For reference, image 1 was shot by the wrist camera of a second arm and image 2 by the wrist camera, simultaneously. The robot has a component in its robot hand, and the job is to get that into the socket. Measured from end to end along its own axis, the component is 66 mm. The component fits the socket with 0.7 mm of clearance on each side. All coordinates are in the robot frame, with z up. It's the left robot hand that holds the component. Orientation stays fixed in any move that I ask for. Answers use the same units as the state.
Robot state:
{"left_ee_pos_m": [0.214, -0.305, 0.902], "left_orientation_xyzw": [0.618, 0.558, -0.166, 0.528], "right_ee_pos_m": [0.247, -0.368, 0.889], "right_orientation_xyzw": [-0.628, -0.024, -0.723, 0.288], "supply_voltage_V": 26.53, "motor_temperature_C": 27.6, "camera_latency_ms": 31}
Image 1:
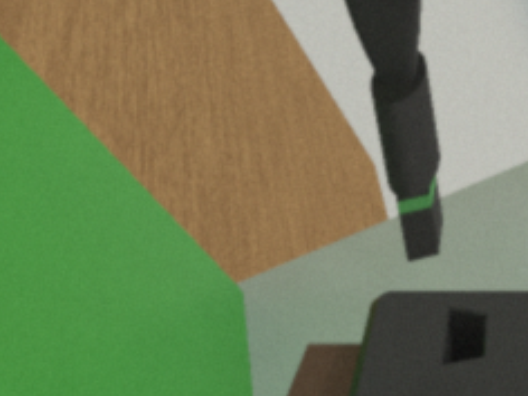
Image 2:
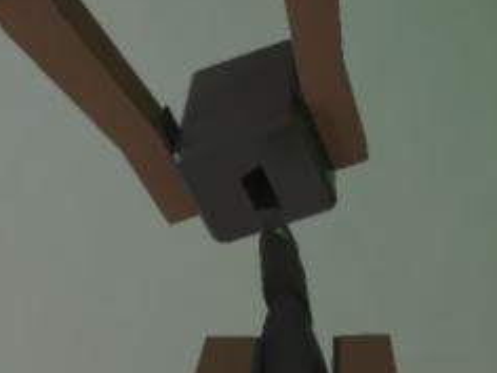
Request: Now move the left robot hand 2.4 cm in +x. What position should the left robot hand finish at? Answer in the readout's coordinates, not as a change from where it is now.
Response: [0.238, -0.305, 0.902]
